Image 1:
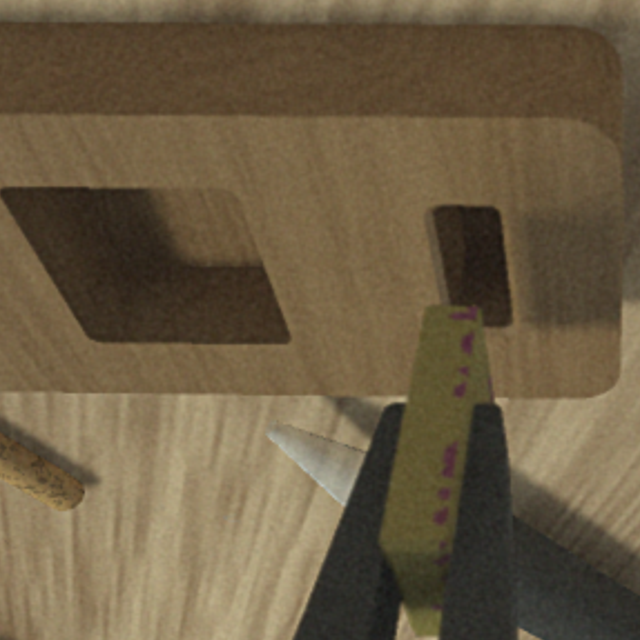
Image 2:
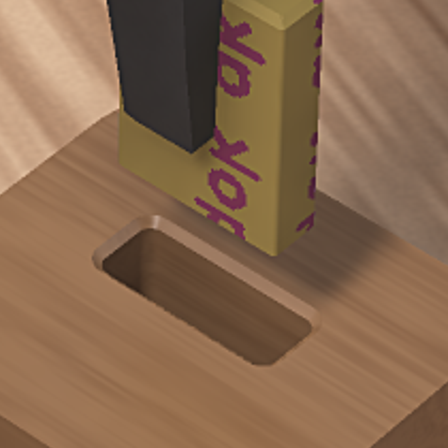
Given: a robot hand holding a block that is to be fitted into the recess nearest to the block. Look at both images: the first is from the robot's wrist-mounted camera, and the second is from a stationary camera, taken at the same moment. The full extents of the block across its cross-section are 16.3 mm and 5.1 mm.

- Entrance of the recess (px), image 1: (474, 275)
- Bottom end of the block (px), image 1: (463, 358)
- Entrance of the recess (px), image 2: (206, 289)
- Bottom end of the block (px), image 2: (215, 199)
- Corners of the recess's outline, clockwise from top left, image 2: (95, 259), (149, 217), (319, 319), (264, 364)
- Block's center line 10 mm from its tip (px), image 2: (217, 105)
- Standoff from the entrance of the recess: 10.4 mm
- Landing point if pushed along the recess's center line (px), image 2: (213, 293)
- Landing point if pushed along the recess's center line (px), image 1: (475, 280)
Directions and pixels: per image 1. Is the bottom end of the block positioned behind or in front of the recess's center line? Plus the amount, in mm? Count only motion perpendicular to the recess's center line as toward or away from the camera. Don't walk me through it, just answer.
0.7 mm behind
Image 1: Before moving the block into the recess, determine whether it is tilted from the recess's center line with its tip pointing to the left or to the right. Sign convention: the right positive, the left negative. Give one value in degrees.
0
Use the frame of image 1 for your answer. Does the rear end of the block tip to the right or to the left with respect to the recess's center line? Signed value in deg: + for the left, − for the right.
0
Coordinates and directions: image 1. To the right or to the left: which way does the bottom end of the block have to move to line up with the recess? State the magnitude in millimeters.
0.2 mm left
